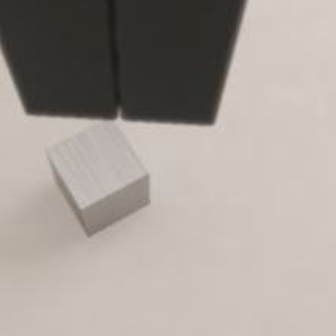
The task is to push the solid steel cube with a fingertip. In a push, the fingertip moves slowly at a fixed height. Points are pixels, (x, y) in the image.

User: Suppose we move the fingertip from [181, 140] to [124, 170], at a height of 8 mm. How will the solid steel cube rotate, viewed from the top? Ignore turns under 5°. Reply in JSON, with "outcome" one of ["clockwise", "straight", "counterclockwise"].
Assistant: {"outcome": "straight"}
